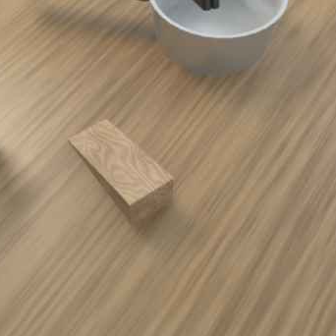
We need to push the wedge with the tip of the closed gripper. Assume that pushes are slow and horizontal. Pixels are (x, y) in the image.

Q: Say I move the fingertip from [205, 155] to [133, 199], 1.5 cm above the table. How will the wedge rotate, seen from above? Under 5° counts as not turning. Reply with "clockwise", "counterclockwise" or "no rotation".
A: clockwise
